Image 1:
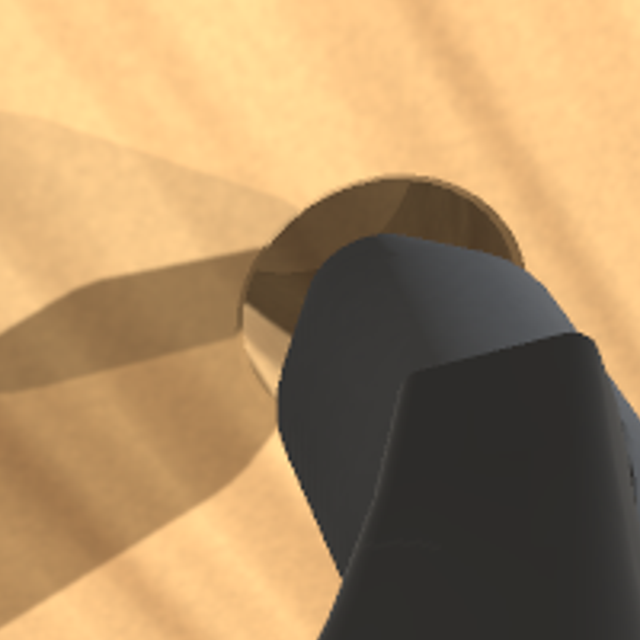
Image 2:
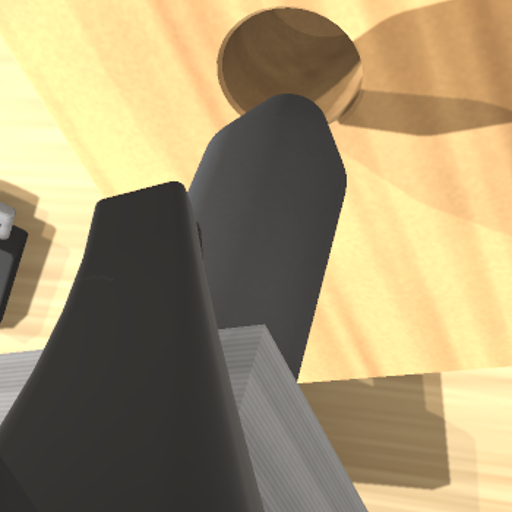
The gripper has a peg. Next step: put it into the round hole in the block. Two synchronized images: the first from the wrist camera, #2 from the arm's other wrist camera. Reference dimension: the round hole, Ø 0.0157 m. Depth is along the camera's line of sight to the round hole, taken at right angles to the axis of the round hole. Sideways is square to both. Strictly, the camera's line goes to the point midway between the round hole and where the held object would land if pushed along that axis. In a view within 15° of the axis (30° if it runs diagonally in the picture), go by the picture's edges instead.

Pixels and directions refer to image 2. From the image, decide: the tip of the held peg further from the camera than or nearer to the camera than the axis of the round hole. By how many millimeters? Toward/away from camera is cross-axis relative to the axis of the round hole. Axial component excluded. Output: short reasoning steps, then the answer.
Image 2: tip at [290, 124], round hole at [289, 75]
Image 1: tip at [379, 304], round hole at [384, 316]
Let g be the gap along the axis, d the offset away from image 2's camera, and s the offset to the right in image 2
s ≈ 1.9 mm
In image 2 it looks 4.9 mm out along the axis: 0.57 g + 0.82 d - 0.01 s = 4.9
In image 1 it looks -0.7 mm out along the axis: 0.53 g - 0.71 d - 0.46 s = -0.7
Solving: g = 4.3 mm, d = 3.0 mm
So: 3.0 mm further

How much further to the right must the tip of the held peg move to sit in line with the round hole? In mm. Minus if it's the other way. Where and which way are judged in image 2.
-1.9
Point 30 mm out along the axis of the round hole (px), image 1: [566, 636]
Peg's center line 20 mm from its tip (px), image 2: [249, 248]
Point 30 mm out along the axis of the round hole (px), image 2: [222, 261]
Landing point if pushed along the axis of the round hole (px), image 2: [298, 101]
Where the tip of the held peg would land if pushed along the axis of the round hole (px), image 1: [357, 267]
